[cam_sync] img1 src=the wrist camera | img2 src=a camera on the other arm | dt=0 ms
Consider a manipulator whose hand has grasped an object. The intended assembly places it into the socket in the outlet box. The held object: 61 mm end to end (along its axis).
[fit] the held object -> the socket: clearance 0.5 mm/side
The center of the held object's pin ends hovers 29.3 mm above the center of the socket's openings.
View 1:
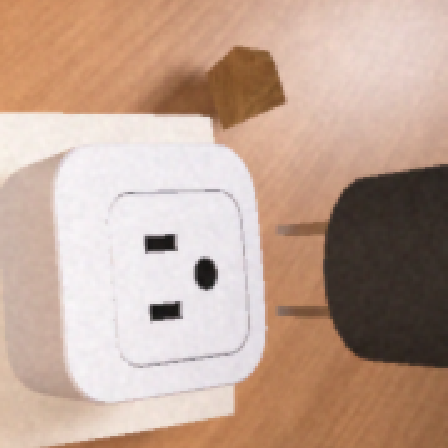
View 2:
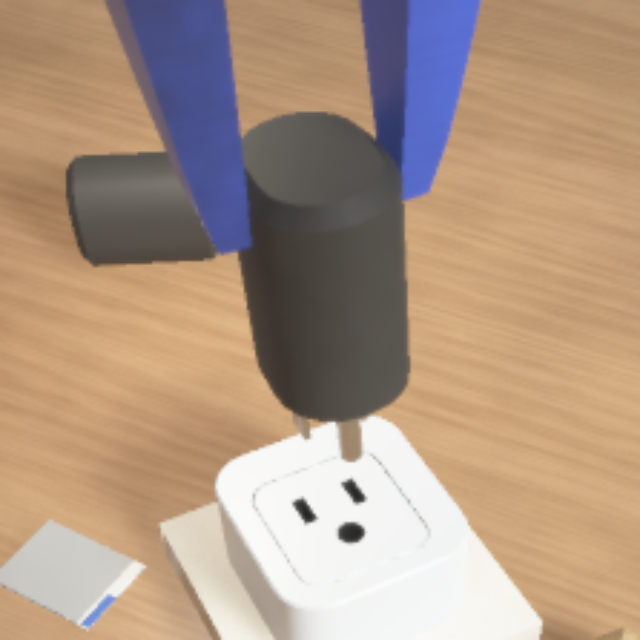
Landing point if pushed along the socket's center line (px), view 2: (346, 532)
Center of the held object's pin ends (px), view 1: (308, 271)
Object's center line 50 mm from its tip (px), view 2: (316, 217)
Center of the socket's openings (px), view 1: (183, 275)
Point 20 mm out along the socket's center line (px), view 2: (335, 452)
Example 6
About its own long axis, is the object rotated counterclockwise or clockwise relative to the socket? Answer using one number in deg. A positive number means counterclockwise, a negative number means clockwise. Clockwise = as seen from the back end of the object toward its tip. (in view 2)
-4.1
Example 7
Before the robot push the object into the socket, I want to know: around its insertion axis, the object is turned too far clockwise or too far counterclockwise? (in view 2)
Too far clockwise
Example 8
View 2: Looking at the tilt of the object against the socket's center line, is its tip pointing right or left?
Right
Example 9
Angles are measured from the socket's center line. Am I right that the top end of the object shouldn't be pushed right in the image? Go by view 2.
No
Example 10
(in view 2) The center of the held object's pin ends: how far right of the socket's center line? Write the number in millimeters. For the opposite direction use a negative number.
1.3
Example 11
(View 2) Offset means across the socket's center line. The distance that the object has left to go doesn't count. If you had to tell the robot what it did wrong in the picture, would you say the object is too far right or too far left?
I'd say it's too far right.
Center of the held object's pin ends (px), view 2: (340, 437)
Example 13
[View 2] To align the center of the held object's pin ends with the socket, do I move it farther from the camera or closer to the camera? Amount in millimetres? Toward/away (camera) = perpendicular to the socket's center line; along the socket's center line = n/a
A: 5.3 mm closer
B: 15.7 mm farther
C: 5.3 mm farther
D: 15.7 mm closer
C
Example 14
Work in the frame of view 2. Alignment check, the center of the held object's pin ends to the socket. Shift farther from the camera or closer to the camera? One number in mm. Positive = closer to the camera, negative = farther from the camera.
-5.3
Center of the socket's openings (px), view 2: (339, 515)
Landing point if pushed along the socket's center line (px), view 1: (204, 278)
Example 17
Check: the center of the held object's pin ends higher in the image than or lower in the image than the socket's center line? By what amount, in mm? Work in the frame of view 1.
Lower, 0.9 mm
